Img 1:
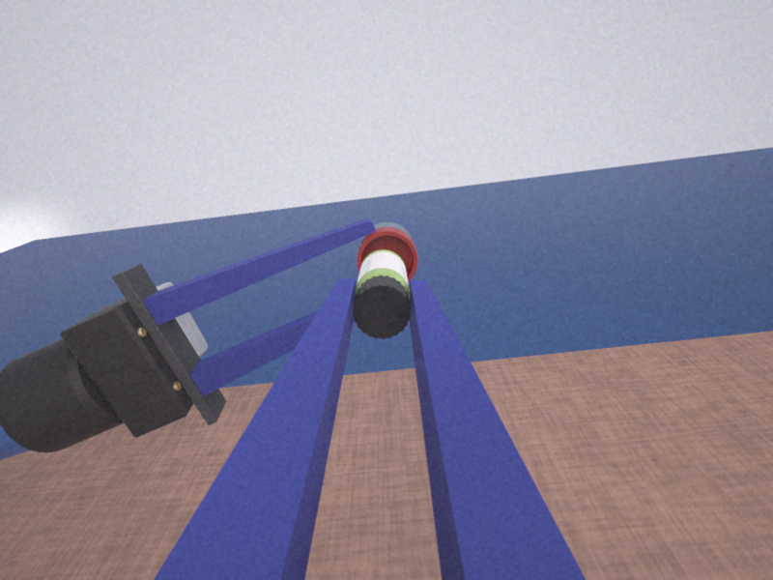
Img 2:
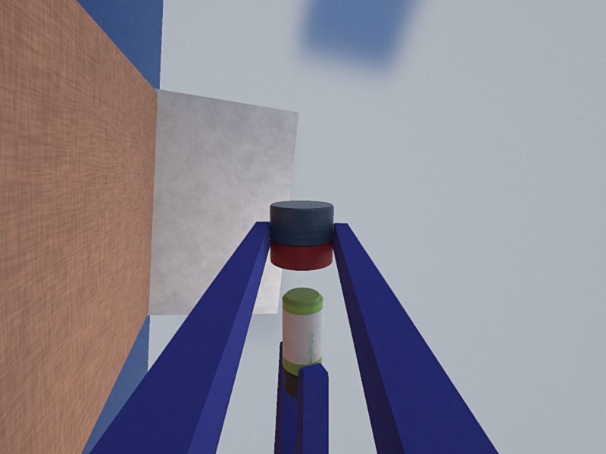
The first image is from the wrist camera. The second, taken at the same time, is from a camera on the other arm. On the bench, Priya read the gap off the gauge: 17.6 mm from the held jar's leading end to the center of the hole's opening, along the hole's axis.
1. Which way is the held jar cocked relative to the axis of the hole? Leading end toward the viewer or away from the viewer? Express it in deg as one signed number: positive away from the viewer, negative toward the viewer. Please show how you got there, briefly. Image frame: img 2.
Leading end at (302, 294)
30 mm back along its center line: (302, 346)
If it were straight, that would be at (302, 346)
The difference has a component of 0.0 px away from the viewer
At about 1.09 px/mm, that's 0.0 / 1.09 = 0.0 mm
Its tail end leans asin(0.0 / 30) = 0° that way
Answer: 0
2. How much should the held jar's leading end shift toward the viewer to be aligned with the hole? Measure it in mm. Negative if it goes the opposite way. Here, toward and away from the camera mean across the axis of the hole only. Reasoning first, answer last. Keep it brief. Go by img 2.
Img 2: leading end at (302, 294), hole at (301, 260)
Img 1: leading end at (383, 270), hole at (387, 261)
Let g be the gap along the axis, d the offset away from img 2's camera, and s the offset to the right in img 2
s ≈ 0.8 mm
In img 2 it looks 17.4 mm out along the axis: 0.95 g - 0.31 d = 17.4
In img 1 it looks -2.1 mm across the axis (right is positive): 0.93 d - 0.37 s = -2.1
Solving: g = 17.7 mm, d = -1.9 mm
Answer: -1.9
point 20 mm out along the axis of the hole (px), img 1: (387, 272)
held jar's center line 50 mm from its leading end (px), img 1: (381, 309)
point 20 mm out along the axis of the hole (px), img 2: (301, 296)
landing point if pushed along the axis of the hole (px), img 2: (302, 261)
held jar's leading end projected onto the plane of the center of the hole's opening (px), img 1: (383, 261)
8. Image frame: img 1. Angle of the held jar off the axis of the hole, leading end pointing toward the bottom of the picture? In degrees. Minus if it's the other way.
0
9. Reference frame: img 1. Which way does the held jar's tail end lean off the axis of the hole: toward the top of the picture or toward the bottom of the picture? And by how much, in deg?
0°
